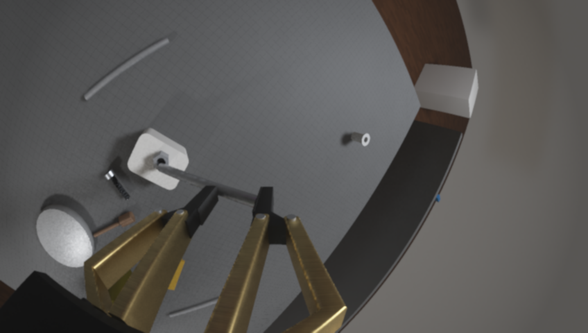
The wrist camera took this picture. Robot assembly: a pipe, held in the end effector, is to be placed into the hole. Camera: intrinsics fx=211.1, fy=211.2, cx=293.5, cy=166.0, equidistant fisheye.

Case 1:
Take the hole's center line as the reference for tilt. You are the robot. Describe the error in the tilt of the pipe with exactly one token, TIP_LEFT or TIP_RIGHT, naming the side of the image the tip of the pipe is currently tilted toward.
TIP_LEFT
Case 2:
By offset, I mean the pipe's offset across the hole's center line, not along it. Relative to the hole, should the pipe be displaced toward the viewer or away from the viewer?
Toward the viewer
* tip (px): (161, 167)
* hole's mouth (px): (160, 162)
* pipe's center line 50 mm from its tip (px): (193, 180)
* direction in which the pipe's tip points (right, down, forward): [-0.92, -0.20, 0.35]
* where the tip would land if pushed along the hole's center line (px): (161, 166)
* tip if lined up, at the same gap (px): (160, 164)
